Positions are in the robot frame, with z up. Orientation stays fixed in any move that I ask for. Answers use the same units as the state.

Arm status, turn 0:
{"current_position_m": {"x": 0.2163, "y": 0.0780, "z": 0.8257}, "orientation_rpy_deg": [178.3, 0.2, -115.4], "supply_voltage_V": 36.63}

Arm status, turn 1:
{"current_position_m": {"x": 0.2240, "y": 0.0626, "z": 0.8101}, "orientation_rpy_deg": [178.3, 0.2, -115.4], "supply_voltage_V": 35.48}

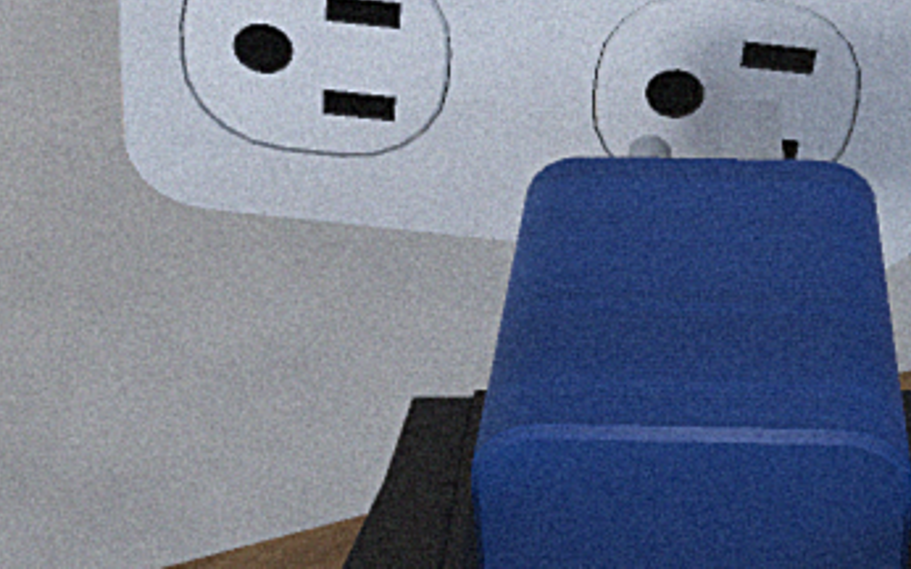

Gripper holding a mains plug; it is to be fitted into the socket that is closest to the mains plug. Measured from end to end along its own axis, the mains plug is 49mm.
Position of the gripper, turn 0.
{"x": 0.2163, "y": 0.0780, "z": 0.8257}

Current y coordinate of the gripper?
0.0626

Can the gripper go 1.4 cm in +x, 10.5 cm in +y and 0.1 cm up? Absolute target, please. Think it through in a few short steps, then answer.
Now at {"x": 0.2240, "y": 0.0626, "z": 0.8101}
Move by {"x": 0.0140, "y": 0.1050, "z": 0.0010}
x: 0.2240 + 0.0140 = 0.2380
y: 0.0626 + 0.1050 = 0.1676
z: 0.8101 + 0.0010 = 0.8111
=> {"x": 0.2380, "y": 0.1676, "z": 0.8111}

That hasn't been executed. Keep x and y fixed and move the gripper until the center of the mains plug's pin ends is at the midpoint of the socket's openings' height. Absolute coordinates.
{"x": 0.2240, "y": 0.0626, "z": 0.8030}
